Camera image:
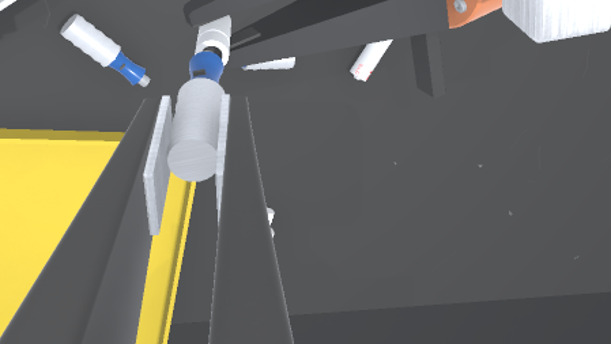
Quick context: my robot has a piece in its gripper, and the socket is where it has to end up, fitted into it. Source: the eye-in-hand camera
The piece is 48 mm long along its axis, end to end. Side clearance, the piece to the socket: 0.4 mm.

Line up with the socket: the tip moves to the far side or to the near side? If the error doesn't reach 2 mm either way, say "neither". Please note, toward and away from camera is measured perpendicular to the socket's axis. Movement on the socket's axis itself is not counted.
neither
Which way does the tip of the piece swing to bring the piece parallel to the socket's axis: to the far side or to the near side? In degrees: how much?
0 degrees
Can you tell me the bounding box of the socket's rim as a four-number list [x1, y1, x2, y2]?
[201, 46, 222, 64]
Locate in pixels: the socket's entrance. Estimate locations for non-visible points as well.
[211, 55]
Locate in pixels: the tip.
[207, 58]
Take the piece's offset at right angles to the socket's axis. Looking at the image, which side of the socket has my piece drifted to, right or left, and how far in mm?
Left, 1.2 mm
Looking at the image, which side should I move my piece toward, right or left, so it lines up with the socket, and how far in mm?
Right, 1.2 mm
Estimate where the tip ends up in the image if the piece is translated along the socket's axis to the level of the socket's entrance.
[207, 55]
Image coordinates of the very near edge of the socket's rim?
[213, 46]
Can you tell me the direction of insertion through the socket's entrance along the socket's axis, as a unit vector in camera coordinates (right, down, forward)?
[-0.03, -0.41, 0.91]
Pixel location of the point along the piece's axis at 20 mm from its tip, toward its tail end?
[202, 94]
